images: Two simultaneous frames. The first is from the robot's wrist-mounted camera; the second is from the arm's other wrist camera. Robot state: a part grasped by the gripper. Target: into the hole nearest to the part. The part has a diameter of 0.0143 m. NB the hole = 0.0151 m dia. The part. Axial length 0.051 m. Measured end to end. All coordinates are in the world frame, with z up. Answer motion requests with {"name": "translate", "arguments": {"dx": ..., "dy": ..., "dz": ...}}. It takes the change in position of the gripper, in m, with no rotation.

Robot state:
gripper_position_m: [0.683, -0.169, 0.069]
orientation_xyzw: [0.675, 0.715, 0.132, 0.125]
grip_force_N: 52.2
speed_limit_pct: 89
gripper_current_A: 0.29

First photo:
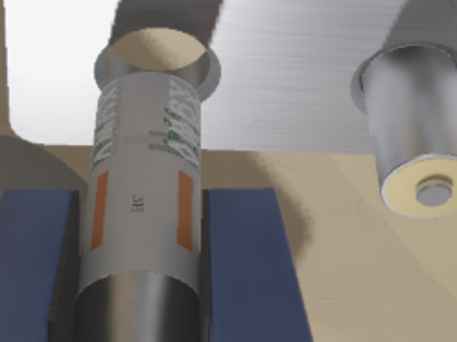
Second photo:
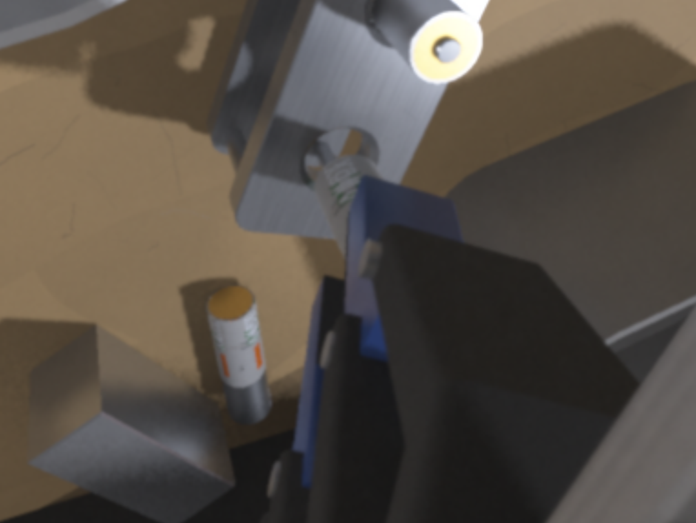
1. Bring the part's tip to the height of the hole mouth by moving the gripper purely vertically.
{"name": "translate", "arguments": {"dx": 0.000, "dy": 0.000, "dz": -0.006}}
